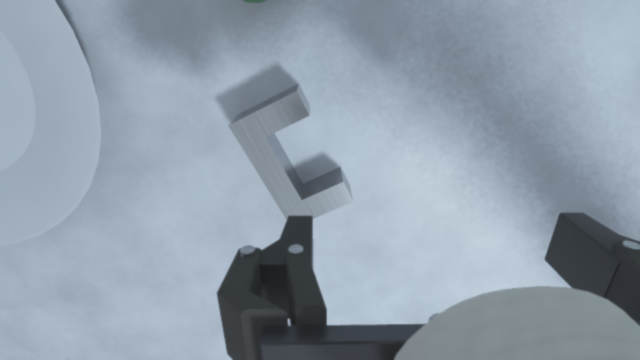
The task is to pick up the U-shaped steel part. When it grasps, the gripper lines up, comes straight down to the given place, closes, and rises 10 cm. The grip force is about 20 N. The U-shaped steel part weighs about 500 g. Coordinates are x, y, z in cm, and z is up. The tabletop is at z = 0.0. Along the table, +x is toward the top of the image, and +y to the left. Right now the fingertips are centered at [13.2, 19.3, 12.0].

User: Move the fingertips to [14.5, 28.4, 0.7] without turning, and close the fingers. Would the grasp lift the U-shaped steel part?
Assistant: Yes.

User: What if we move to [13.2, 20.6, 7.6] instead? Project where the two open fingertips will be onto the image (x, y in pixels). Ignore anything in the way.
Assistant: [289, 190] and [474, 188]

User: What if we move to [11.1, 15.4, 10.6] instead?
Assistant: [398, 259] and [602, 256]

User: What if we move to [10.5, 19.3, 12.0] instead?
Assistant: [313, 292] and [534, 289]
